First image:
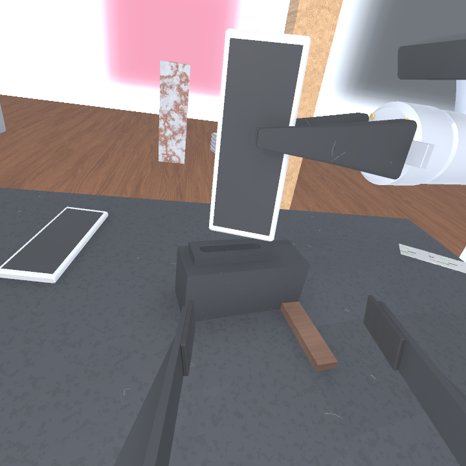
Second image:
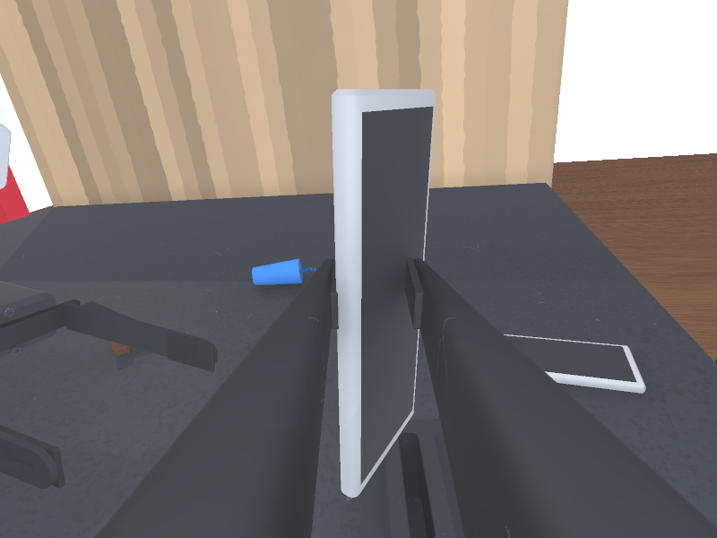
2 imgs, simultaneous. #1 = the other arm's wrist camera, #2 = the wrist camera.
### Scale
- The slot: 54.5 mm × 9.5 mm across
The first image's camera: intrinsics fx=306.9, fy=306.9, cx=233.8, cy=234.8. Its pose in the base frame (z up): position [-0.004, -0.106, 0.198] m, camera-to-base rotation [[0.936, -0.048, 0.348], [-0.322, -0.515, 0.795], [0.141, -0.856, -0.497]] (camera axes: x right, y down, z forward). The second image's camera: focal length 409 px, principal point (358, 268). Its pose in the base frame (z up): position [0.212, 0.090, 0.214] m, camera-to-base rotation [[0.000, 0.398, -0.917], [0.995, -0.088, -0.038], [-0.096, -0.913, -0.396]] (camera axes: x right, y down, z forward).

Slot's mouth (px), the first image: (231, 247)
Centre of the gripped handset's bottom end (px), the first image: (240, 234)
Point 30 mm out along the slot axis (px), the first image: (236, 216)
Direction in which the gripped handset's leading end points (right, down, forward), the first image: [-0.11, 0.90, 0.42]
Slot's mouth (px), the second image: (414, 479)
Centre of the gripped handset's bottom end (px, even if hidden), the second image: (381, 448)
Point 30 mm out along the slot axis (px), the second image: (411, 427)
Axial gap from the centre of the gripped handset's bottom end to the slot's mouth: 20 mm
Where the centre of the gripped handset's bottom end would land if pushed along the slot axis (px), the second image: (384, 483)
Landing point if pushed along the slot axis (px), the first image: (237, 255)
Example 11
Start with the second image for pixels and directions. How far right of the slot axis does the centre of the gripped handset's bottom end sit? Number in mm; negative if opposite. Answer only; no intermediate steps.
-13
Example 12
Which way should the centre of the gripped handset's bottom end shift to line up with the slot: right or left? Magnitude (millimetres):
Right, 13 mm
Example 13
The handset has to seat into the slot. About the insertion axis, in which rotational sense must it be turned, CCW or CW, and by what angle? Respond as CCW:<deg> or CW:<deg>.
CCW:31
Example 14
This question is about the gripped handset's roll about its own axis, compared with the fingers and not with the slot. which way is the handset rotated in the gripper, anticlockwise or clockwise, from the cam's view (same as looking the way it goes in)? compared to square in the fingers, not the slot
clockwise
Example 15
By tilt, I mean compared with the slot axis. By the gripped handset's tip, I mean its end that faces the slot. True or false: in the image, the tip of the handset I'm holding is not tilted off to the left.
False
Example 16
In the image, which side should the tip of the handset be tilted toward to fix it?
Right
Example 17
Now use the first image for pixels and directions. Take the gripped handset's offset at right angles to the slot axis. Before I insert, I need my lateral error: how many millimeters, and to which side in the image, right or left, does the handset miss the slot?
6 mm, right
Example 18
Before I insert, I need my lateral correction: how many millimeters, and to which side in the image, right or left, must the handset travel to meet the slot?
6 mm, left
